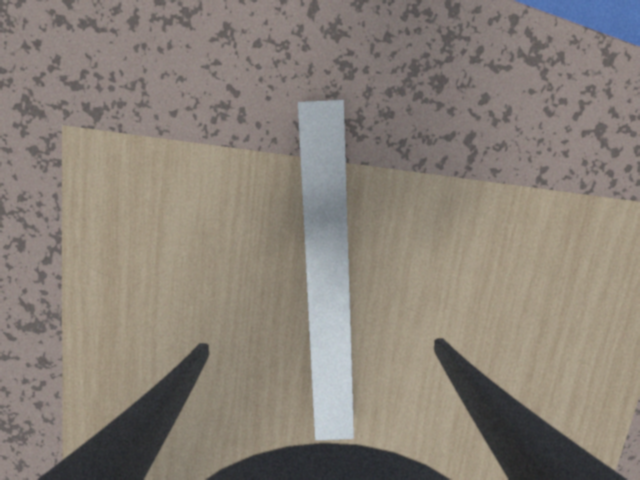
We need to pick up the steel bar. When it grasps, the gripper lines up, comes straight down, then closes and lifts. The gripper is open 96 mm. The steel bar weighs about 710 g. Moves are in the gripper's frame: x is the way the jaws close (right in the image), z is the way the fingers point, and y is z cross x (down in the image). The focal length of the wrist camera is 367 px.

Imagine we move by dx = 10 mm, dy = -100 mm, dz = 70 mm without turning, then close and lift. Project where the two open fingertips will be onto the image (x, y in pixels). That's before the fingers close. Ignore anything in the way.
[249, 125] and [419, 122]

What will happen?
It swings in the fingers, since they grip too far from its center of mass.

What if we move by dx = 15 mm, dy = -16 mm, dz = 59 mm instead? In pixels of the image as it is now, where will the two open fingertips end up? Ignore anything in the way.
[262, 273] and [428, 270]

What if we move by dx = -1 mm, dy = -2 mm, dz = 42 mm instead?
[229, 309] and [408, 305]

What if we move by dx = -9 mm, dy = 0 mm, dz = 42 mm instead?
[214, 312] and [392, 308]

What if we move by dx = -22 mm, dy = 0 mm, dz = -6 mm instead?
[151, 357] and [384, 352]

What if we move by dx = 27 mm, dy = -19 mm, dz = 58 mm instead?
[282, 269] and [450, 265]

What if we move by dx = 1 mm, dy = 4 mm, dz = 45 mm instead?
[235, 316] and [410, 313]
